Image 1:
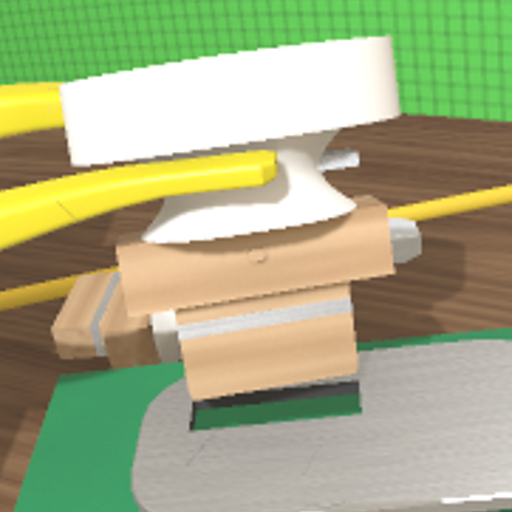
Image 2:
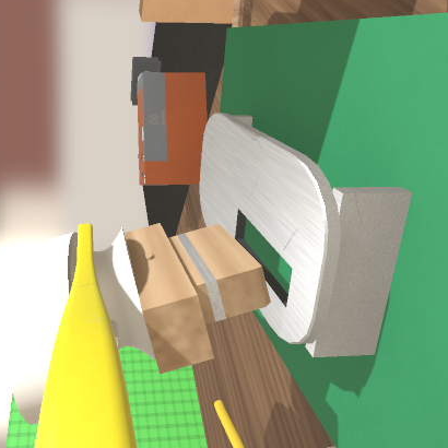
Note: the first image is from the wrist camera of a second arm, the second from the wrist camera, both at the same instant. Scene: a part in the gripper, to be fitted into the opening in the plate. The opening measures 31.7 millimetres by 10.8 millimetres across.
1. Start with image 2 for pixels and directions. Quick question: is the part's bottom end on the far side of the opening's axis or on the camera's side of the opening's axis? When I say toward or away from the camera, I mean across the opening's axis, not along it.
far side

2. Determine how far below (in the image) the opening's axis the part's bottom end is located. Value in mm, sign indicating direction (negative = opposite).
1.7

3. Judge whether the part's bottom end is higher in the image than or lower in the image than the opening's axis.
lower

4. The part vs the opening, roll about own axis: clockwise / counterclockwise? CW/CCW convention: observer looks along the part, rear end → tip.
counterclockwise

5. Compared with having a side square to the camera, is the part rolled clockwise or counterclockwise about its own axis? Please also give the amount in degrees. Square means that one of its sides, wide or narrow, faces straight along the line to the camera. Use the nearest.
28° clockwise

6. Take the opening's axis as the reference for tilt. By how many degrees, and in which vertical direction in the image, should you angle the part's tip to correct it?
14° down

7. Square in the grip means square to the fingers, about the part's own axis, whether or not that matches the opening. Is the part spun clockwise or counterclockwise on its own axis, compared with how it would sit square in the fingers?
counterclockwise

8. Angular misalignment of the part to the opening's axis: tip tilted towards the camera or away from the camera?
towards

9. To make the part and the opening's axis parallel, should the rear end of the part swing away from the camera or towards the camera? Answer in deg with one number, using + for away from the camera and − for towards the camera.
-8
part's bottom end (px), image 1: [272, 379]
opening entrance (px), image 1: [275, 405]
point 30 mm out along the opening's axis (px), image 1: [250, 261]
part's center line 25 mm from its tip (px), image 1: [252, 246]
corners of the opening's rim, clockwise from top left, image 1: [193, 397], [358, 380], [361, 414], [188, 431]
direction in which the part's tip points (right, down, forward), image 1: [0.13, 0.93, 0.34]
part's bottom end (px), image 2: [242, 258]
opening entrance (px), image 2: [258, 251]
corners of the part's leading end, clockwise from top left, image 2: [220, 224], [261, 265], [270, 302], [227, 252]
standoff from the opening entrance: 4.5 mm
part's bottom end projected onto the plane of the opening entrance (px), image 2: [257, 257]
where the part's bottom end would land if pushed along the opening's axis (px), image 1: [276, 398]

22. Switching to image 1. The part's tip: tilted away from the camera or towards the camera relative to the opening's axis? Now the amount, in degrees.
16° towards

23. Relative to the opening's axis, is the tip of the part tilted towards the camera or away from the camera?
towards
